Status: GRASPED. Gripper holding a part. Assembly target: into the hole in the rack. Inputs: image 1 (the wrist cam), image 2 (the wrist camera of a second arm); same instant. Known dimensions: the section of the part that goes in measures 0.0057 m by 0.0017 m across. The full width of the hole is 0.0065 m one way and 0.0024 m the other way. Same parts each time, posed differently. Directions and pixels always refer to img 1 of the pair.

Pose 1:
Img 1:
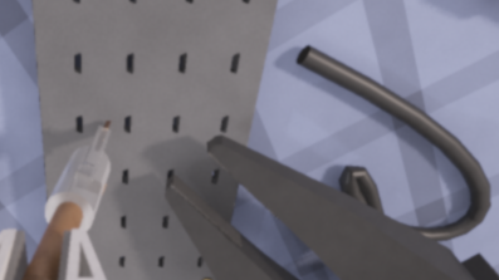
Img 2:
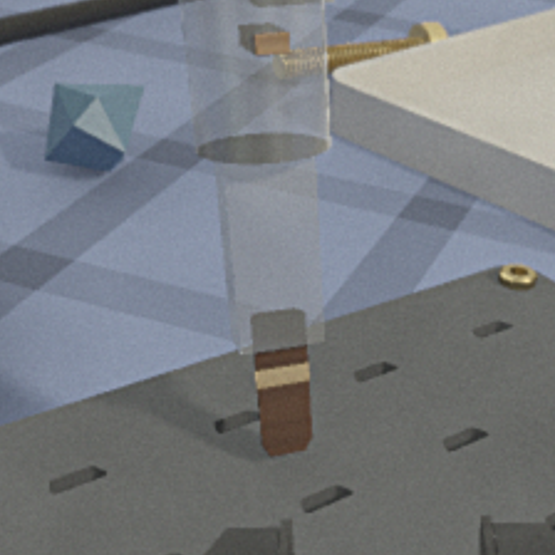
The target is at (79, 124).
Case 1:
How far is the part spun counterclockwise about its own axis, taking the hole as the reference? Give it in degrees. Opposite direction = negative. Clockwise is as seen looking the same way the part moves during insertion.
-19.1
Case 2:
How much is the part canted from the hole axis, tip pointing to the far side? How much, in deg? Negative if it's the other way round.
+0.1
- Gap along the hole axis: 1.5 mm

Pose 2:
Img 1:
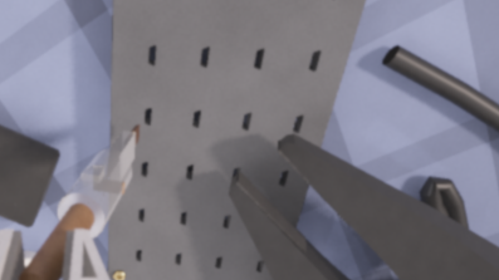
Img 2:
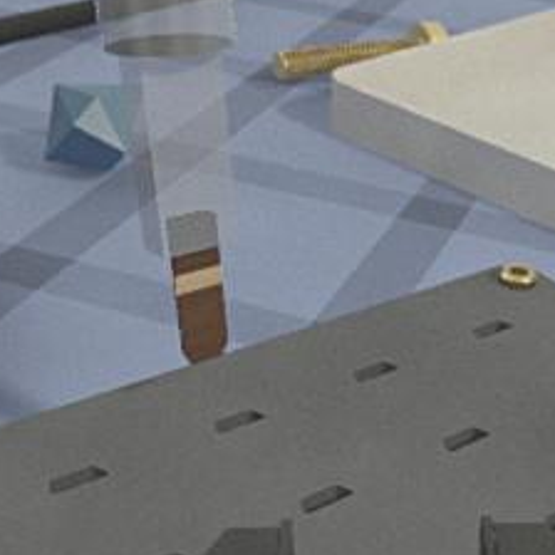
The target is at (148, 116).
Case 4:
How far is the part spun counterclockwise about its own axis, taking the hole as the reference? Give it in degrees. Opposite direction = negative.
0.0
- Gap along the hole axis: 7.5 mm
